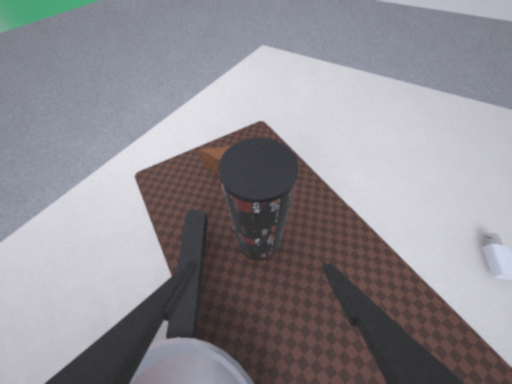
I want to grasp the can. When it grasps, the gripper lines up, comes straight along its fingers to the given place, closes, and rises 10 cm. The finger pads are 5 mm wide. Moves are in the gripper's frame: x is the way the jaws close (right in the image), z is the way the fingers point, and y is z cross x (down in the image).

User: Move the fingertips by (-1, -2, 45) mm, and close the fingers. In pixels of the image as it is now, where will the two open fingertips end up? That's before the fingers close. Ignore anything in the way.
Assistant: (213, 231) and (304, 232)

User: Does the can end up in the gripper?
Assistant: No

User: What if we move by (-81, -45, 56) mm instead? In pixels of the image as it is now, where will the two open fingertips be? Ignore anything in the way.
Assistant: (118, 174) and (206, 175)

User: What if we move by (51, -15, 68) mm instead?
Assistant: (277, 208) and (359, 209)

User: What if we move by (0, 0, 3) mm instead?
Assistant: (199, 261) and (321, 263)

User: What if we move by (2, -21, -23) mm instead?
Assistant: (185, 248) and (344, 251)
